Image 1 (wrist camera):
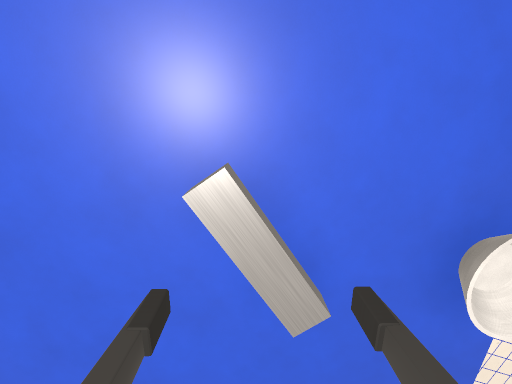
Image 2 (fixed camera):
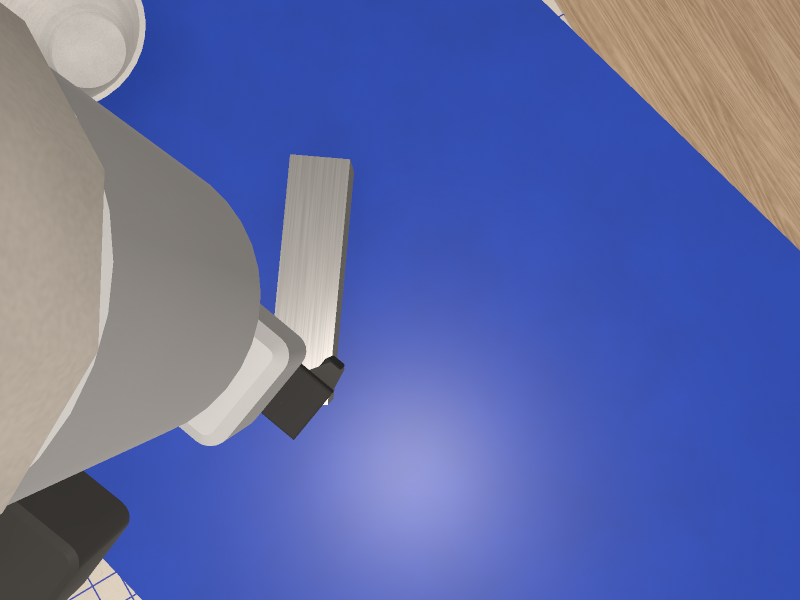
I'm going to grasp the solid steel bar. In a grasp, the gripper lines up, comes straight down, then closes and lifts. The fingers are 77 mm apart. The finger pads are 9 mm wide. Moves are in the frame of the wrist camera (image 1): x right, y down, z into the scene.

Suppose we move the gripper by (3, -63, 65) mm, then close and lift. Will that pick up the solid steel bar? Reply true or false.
false

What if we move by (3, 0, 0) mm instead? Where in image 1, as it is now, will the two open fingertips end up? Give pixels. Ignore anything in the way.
(178, 300) and (359, 298)

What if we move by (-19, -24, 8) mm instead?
(133, 240) and (303, 239)

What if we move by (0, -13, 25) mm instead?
(187, 253) and (332, 252)
